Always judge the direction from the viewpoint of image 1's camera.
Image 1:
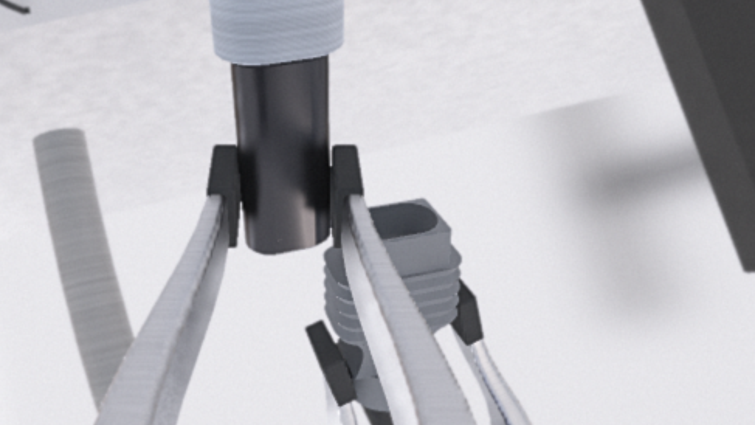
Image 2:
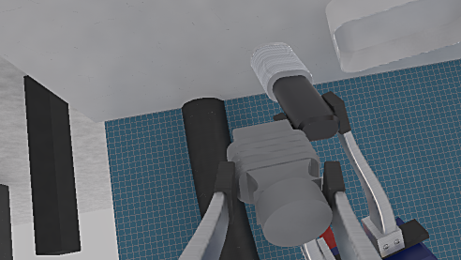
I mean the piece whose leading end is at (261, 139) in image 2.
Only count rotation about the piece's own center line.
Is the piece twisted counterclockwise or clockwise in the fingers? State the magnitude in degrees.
2.5° clockwise
